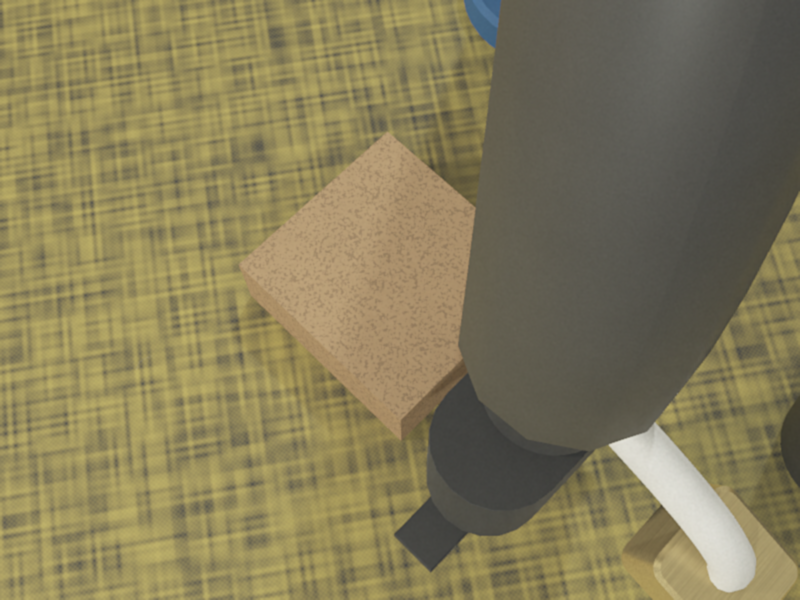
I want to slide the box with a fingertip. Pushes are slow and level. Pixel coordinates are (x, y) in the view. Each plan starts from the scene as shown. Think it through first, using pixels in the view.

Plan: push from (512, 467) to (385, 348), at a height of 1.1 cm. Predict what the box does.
Center of mass: (394, 284)
Looking along the push, its line passes 2.2 cm left of the center of mass.
Pushing on the left turns it clockwise.
Answer: It slides, and turns clockwise by about 15° (seen from above).

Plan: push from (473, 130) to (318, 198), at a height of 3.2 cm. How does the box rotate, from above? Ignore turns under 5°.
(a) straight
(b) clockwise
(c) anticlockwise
Center of mass: (394, 284)
Looking along the push, its line passes 4.7 cm right of the center of mass.
Pushing on the right turns it counterclockwise.
Answer: c
